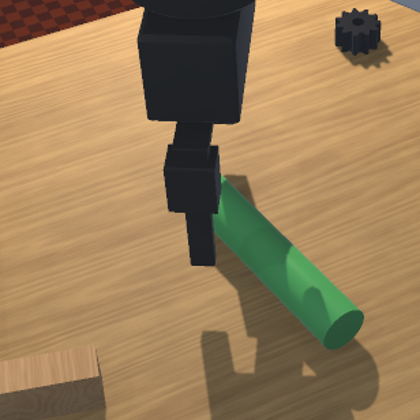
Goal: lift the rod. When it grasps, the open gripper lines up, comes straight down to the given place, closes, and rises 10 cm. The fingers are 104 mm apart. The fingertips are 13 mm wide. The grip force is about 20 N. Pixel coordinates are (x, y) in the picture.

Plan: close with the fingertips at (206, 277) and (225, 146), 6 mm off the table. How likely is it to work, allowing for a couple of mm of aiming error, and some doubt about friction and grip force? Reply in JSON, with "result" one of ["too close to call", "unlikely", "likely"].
{"result": "too close to call"}
